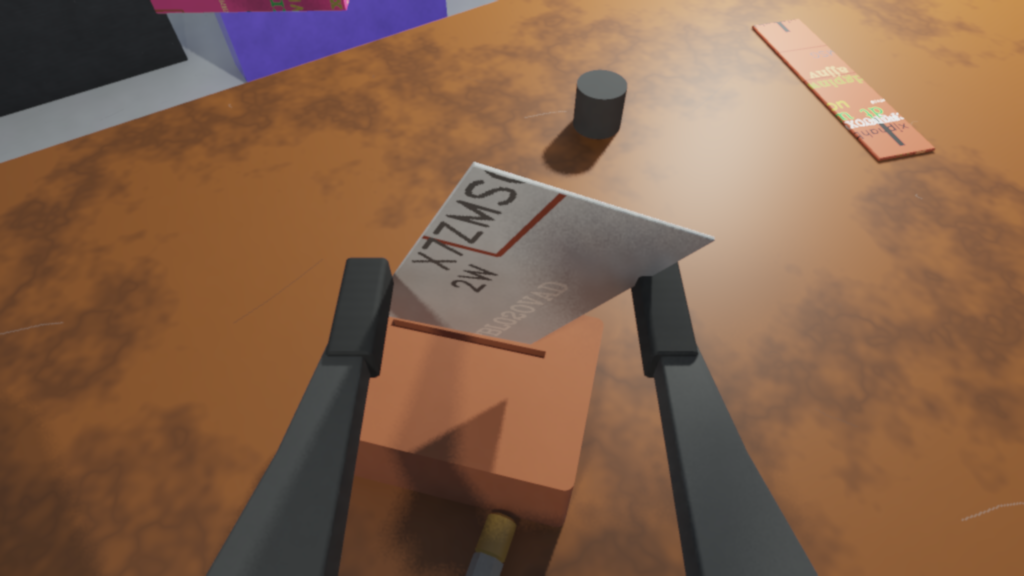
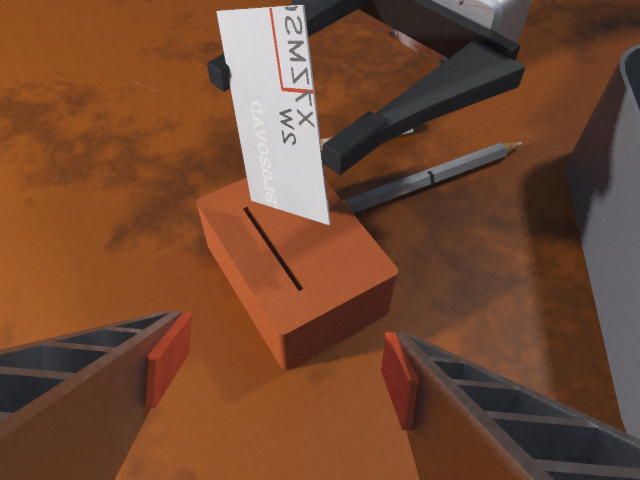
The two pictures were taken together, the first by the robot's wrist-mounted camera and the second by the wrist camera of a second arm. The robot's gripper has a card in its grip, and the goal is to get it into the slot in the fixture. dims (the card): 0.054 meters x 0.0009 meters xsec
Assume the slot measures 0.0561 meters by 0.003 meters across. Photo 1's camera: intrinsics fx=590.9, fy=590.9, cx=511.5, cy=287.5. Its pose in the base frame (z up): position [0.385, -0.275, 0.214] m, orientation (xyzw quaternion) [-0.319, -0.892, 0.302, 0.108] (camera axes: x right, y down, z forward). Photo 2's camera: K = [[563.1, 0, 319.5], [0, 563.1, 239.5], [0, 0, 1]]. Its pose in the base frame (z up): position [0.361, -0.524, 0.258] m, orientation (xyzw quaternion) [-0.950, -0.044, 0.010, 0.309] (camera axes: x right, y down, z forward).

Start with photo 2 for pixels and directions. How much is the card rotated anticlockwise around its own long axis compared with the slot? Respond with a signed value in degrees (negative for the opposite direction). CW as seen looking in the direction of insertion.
14
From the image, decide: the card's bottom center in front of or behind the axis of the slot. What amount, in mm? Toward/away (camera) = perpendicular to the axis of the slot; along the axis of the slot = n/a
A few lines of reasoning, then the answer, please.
Photo 2: bottom at [288, 211], slot at [271, 246]
Photo 1: bottom at [453, 328], slot at [467, 338]
Let g be the gap along the axis, d the offset away from photo 2's camera, and s the offset to the right in photo 2
s ≈ 8.8 mm
In photo 2 it looks 14.8 mm out along the axis: 0.58 g + 0.81 d - 0.02 s = 14.8
In photo 1 it looks 3.7 mm out along the axis: 0.54 g - 0.62 d - 0.57 s = 3.7
Solving: g = 20.5 mm, d = 3.8 mm
So: Behind, 3.8 mm
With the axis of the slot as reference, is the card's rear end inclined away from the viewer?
Yes
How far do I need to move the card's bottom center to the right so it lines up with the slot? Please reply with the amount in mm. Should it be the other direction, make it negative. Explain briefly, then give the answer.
Bottom at [288, 211], slot at [271, 246]
Gap along the axis ≈ 20.5 mm
Pushed straight in, it lands at [289, 238]
Its miss has a component of 18.4 px to the right
Scale that way ≈ 2.09 px/mm
Offset = 18.4 / 2.09 = 8.8 mm
So: -8.8
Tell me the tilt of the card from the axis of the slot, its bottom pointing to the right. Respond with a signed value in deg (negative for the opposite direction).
4
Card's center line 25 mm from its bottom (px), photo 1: [483, 303]
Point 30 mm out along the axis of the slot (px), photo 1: [461, 286]
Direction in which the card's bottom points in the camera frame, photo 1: [-0.42, 0.33, 0.84]
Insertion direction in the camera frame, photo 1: [0.00, 0.61, 0.79]
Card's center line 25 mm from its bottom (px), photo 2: [280, 159]
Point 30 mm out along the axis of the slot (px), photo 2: [267, 206]
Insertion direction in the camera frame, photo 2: [-0.01, 0.59, 0.81]
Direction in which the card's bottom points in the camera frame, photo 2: [0.12, 0.90, 0.43]
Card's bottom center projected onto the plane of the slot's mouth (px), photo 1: [458, 361]
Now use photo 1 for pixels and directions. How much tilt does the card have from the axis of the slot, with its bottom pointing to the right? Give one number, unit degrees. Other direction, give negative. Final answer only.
-22
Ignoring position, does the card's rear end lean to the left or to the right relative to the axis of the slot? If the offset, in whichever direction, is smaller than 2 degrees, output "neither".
Right
